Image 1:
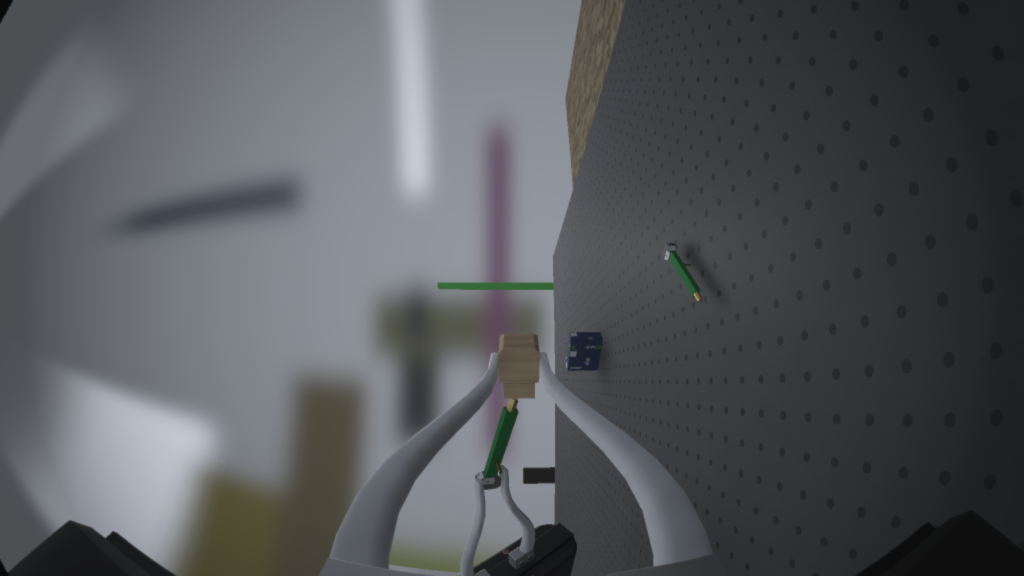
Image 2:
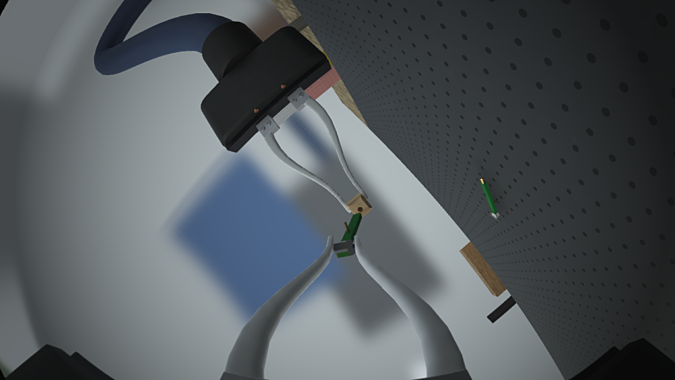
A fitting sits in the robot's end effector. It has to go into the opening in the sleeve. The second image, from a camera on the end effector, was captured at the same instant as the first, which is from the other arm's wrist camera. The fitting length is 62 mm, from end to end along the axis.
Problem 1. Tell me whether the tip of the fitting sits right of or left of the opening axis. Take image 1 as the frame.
Left
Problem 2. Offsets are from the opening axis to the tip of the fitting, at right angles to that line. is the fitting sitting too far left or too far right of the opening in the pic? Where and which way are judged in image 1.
too far left
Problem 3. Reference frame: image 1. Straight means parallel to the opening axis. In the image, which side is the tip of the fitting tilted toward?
Right
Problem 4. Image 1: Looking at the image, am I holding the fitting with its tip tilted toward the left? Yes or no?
No
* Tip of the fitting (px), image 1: (514, 398)
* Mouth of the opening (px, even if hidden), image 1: (519, 389)
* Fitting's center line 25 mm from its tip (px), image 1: (501, 438)
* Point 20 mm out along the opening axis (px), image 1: (519, 424)
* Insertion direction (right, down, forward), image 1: [-0.01, -0.93, -0.35]
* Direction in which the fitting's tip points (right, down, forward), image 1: [0.25, -0.91, -0.32]
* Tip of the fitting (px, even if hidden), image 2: (358, 212)
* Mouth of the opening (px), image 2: (360, 209)
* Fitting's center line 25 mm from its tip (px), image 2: (353, 226)
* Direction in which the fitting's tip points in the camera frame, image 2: [0.22, -0.29, 0.93]
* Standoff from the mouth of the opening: 5.0 mm
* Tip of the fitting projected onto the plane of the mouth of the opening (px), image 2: (358, 211)
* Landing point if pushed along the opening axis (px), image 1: (514, 389)
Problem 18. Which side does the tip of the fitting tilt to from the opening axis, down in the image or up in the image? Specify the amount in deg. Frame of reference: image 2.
8° up
